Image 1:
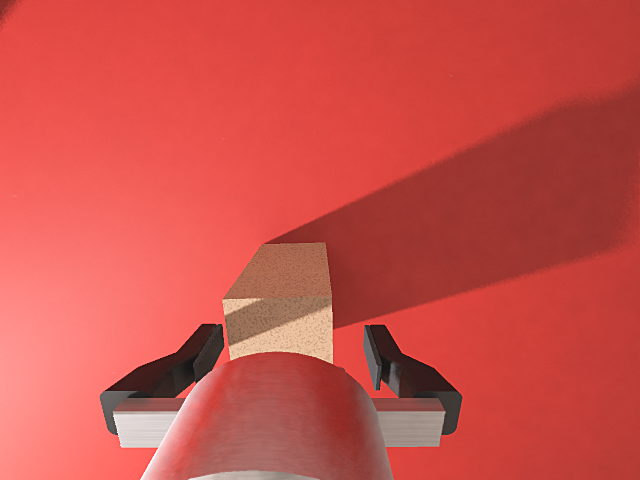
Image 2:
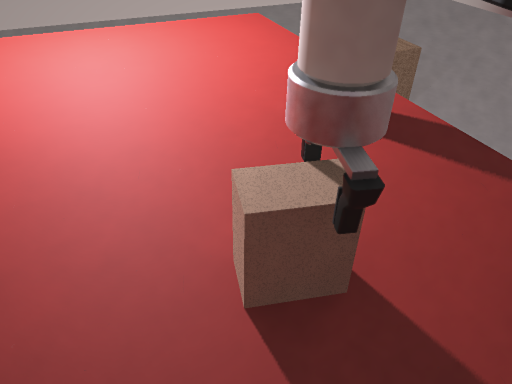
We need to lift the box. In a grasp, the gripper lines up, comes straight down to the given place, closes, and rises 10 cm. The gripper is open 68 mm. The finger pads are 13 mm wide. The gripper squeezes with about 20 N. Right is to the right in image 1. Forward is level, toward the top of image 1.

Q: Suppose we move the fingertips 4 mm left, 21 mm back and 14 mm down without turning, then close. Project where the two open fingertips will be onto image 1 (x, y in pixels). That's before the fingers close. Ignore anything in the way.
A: [229, 353] and [351, 354]

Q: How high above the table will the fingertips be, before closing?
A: 75 mm

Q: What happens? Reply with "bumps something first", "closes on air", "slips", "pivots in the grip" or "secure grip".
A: secure grip

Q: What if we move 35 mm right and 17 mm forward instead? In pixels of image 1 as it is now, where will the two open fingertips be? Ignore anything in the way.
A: [295, 302] and [438, 303]

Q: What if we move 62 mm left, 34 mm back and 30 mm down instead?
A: [146, 353] and [254, 353]

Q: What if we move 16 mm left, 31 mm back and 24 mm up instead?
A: [174, 430] and [332, 430]

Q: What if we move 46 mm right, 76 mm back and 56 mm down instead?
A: [318, 376] and [406, 376]

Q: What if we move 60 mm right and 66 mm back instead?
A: [344, 437] and [466, 437]

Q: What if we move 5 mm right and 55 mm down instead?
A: [257, 286] and [356, 286]

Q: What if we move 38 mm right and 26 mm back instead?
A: [302, 378] and [433, 378]

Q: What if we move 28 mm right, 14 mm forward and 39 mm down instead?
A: [288, 276] and [398, 277]
